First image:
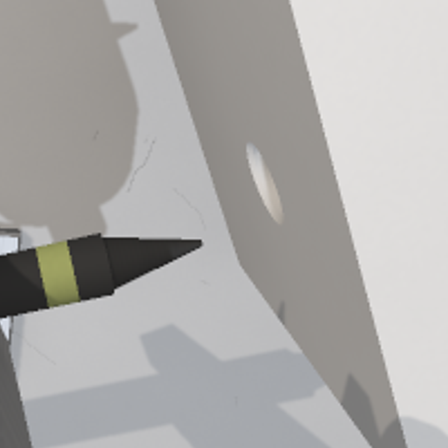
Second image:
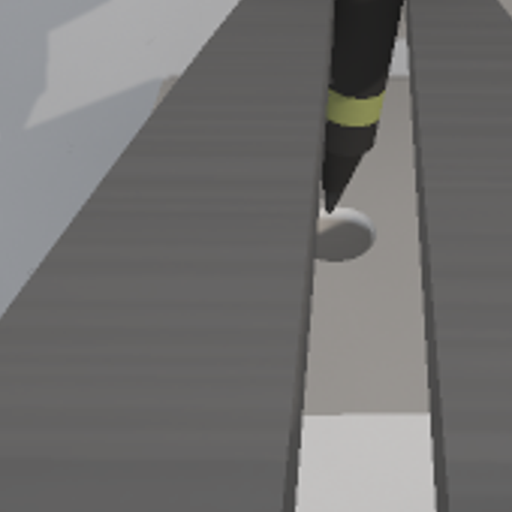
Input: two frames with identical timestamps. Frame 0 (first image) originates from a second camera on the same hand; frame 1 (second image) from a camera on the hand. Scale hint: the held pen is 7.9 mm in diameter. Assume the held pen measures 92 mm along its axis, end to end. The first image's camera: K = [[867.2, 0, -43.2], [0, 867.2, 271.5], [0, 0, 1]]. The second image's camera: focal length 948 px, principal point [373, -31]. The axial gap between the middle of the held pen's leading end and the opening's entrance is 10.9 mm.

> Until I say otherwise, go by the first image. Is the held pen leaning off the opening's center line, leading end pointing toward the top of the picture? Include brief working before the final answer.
Leading end at [202, 243]
20 mm back along its center line: [43, 277]
If it were straight, that would be at [50, 300]
The difference has a component of 23.7 px toward the top of the picture
At about 7.9 px/mm, that's 23.7 / 7.9 = 3.0 mm
Its tail end leans asin(3.0 / 20) = 9° that way, so its leading end points toward the bottom of the picture
So: No
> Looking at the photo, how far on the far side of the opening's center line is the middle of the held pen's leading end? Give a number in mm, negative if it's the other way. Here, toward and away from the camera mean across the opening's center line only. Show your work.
The first image: leading end at [202, 243], opening at [264, 183]
The second image: leading end at [329, 212], opening at [335, 233]
Let g be the gap along the axis, d the offset away from the first image's camera, and s the offset downward in the first image
s ≈ 4.2 mm
In the first image it looks 9.3 mm out along the axis: 0.98 g + 0.18 d = 9.3
In the second image it looks 2.7 mm out along the axis: 0.76 g + 0.59 d - 0.26 s = 2.7
Solving: g = 10.9 mm, d = -7.6 mm
So: -7.6
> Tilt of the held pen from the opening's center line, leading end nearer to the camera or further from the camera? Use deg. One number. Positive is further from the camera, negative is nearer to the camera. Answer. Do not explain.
4
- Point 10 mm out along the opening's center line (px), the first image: [190, 212]
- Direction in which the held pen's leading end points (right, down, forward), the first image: [0.97, -0.21, -0.11]
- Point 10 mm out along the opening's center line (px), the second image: [335, 176]
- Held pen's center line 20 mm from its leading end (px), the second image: [354, 81]
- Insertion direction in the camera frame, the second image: [-0.01, 0.91, 0.42]
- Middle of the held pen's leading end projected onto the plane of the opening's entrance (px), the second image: [329, 276]
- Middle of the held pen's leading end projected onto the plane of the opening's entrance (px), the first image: [288, 210]
